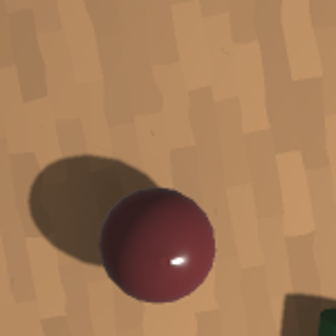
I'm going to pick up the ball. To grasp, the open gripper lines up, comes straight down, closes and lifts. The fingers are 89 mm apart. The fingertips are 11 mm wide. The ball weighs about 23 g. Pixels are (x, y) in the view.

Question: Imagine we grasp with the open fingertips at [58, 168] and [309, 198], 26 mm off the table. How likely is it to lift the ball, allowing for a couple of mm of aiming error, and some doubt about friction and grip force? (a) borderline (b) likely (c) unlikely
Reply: c
